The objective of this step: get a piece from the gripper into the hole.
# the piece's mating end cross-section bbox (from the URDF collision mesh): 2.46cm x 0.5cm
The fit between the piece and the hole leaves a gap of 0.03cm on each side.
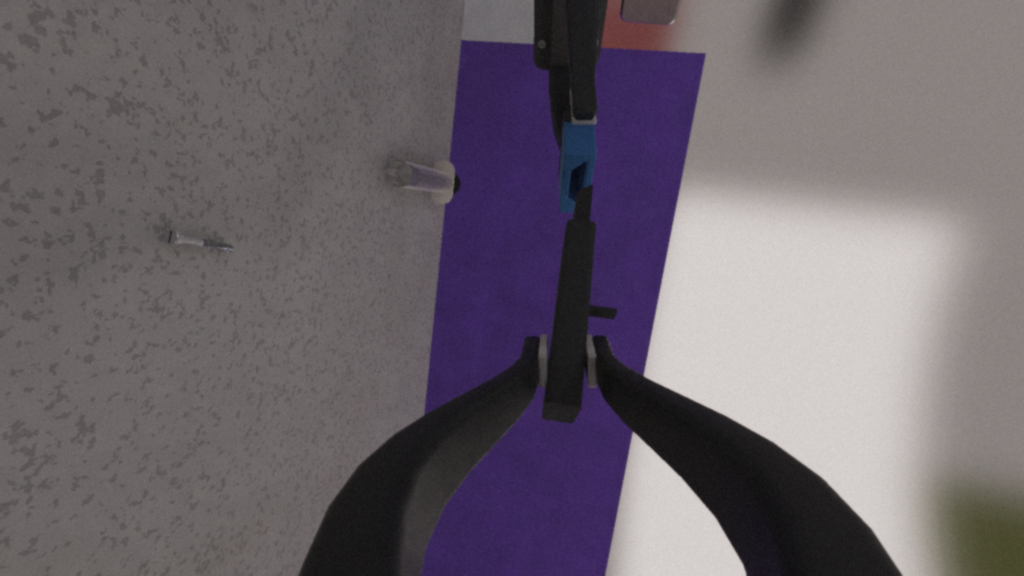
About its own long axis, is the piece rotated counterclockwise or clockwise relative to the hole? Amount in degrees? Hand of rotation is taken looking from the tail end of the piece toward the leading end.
1° clockwise
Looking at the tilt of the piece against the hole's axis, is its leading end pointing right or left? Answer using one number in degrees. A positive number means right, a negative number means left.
7
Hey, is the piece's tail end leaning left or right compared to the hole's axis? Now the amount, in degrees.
7° left
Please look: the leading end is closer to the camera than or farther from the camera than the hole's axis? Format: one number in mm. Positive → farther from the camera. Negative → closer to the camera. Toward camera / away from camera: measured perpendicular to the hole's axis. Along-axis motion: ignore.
-6.2
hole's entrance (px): (576, 185)
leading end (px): (581, 204)
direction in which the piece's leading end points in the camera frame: [0.16, -0.88, 0.46]
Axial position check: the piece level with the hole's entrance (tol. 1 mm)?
no
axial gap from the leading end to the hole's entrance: 15.2 mm
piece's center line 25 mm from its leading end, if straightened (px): (584, 260)
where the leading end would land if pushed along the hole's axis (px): (579, 174)
